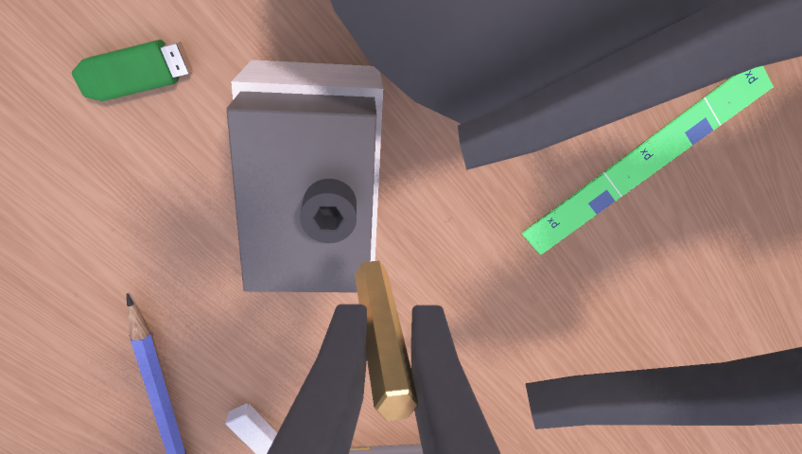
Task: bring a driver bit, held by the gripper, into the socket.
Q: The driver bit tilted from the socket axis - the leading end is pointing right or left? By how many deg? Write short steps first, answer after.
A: Leading end at (371, 272)
30 mm back along its center line: (385, 347)
If it were straight, that would be at (374, 347)
The difference has a component of 11.4 px right
At about 4.56 px/mm, that's 11.4 / 4.56 = 2.5 mm
Its rear end leans asin(2.5 / 30) = 5° that way, so its leading end points left
Final answer: left, 5 degrees
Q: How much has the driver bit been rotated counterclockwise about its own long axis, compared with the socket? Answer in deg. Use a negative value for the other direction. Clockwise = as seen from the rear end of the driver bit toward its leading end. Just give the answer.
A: +3
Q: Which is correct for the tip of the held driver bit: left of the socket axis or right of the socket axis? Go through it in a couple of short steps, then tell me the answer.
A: Leading end at (371, 272), socket at (328, 218)
Gap along the axis ≈ 30.7 mm
Pushed straight in, it lands at (368, 219)
Its miss has a component of 40.4 px right
Scale that way ≈ 3.14 px/mm
Offset = 40.4 / 3.14 = 12.9 mm
Final answer: right
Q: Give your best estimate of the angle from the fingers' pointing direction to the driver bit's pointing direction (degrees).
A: 9 degrees
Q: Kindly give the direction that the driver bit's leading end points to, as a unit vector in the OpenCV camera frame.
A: [-0.16, -0.47, 0.87]
